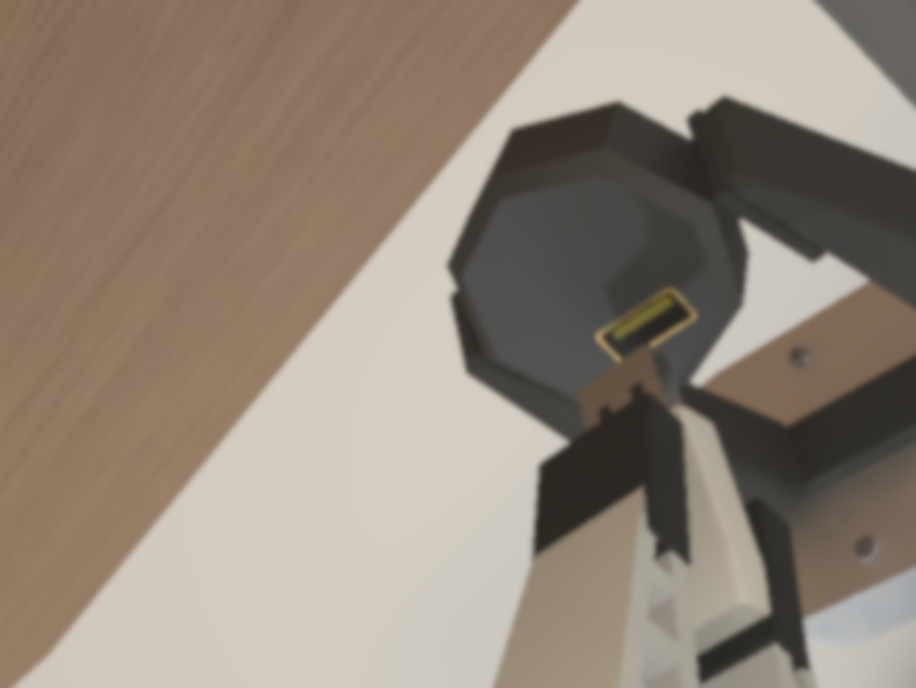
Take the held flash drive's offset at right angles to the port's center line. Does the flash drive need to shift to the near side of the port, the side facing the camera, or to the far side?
near
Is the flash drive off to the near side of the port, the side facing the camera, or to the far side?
far
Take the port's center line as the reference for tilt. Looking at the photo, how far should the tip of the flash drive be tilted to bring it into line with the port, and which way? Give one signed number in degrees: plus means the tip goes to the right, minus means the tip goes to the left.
24°
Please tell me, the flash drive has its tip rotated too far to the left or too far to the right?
Too far to the left.
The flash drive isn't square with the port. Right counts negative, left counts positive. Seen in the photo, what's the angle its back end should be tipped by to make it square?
24°
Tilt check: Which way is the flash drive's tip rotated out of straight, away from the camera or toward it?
The tip is rotated 13° toward the camera.
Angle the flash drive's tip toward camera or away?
away
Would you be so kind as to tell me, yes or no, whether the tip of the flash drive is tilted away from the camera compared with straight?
No
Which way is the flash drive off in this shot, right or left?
It's off to the left.
